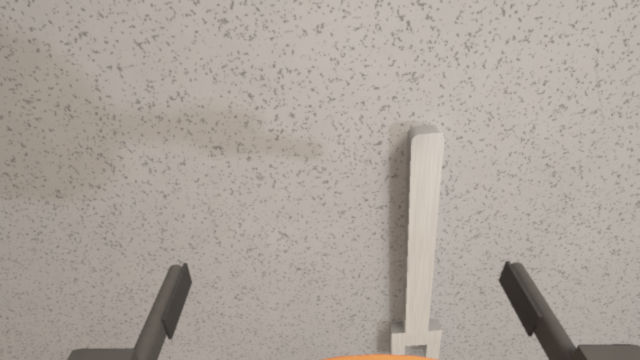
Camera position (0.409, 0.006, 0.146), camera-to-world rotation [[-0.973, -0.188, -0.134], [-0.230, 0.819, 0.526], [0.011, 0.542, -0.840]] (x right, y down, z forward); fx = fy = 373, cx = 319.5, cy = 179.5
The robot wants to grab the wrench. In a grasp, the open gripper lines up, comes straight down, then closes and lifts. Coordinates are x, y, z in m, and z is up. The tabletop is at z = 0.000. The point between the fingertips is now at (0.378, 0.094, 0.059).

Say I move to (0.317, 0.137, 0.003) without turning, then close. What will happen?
It's held firmly, and lifts cleanly.

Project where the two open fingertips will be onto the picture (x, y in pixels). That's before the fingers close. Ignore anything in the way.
(332, 267) and (522, 266)

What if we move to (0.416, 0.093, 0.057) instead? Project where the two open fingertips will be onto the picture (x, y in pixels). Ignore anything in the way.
(70, 248) and (391, 246)

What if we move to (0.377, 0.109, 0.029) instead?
(210, 242) and (455, 241)
